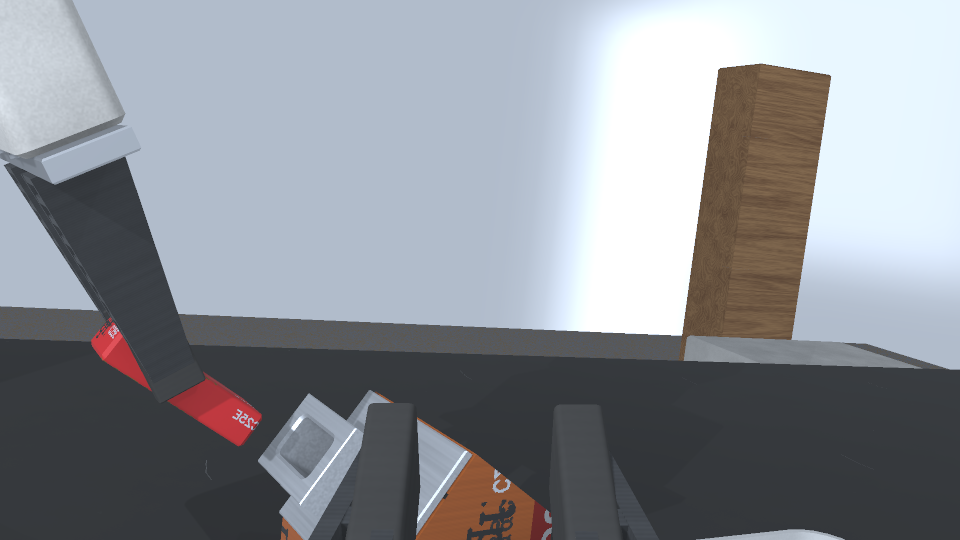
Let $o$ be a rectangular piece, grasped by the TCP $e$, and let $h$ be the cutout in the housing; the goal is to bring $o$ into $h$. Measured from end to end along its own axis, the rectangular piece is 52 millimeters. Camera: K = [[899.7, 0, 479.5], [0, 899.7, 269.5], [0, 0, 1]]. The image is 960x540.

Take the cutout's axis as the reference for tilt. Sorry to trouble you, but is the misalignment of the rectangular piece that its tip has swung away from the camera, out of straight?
No

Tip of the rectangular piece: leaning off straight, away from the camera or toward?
Toward

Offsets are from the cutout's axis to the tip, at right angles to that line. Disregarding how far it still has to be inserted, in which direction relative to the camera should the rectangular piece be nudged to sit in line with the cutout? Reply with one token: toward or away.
toward

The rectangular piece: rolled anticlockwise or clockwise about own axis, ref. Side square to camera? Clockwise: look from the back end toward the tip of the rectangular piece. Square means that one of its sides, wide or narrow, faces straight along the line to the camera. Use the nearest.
clockwise

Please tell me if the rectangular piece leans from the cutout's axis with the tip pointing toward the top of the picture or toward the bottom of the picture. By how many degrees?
1° up

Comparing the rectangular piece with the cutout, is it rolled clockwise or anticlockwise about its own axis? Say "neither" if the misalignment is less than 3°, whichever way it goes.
neither

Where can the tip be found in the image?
[243, 423]

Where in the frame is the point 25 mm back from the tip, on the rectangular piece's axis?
[180, 382]

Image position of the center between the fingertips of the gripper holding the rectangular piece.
[169, 377]

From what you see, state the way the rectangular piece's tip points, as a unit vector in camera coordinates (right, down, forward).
[0.65, 0.59, 0.48]

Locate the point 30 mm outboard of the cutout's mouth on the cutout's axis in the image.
[232, 395]

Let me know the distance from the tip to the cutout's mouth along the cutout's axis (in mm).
14

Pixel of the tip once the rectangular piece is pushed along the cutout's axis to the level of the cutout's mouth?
[273, 443]
